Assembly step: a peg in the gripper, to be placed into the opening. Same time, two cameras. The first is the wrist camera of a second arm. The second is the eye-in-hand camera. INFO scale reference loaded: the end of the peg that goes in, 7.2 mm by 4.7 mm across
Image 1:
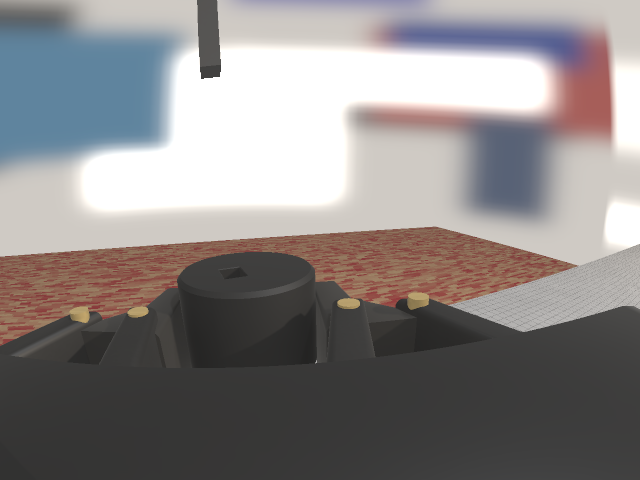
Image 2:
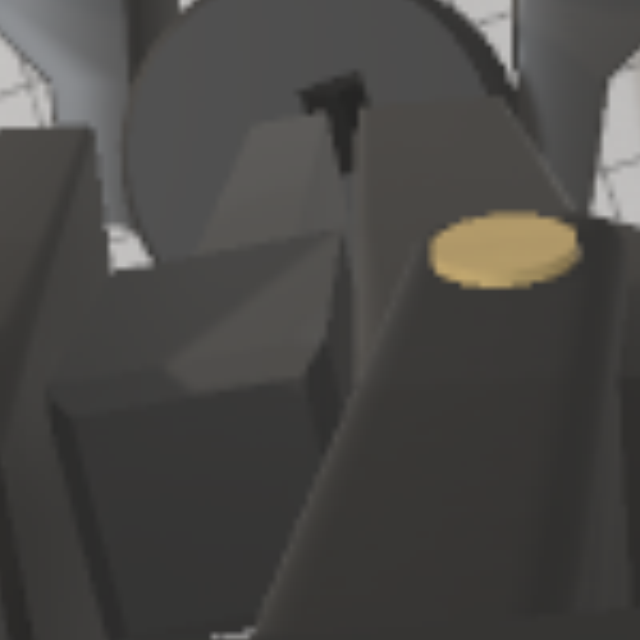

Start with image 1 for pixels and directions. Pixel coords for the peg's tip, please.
(210, 72)
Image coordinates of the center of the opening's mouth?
(232, 272)
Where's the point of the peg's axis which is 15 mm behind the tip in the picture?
(207, 18)
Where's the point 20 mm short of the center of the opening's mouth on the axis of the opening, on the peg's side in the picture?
(226, 186)
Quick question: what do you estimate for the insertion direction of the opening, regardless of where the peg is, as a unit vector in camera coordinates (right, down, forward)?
[0.01, 0.97, 0.23]
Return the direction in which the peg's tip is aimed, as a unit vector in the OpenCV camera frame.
[0.13, 0.99, 0.10]
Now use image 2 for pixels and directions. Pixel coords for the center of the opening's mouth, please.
(344, 125)
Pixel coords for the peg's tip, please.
(301, 173)
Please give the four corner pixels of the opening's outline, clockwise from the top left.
(300, 92), (358, 71), (388, 158), (331, 178)
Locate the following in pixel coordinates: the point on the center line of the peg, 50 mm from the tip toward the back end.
(244, 385)
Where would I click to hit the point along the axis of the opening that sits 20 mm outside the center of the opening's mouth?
(308, 130)
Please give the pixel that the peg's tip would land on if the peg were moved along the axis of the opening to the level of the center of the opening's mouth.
(387, 151)
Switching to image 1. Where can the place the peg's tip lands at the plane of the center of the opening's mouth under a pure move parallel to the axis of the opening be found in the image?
(218, 270)
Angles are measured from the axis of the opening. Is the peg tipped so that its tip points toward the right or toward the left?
Its tip points toward the right.
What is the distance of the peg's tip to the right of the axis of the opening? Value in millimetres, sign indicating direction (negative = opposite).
-3.2
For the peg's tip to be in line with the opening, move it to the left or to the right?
right
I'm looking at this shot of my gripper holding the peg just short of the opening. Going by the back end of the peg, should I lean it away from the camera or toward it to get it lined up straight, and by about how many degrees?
Toward the camera, 8.7°
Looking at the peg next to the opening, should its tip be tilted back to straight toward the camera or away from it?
Its tip should be tilted back away from the camera.
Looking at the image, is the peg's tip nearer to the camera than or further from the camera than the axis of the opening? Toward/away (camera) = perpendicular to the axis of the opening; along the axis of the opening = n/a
further
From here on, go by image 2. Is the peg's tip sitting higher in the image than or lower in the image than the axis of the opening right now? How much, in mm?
lower, 2.1 mm
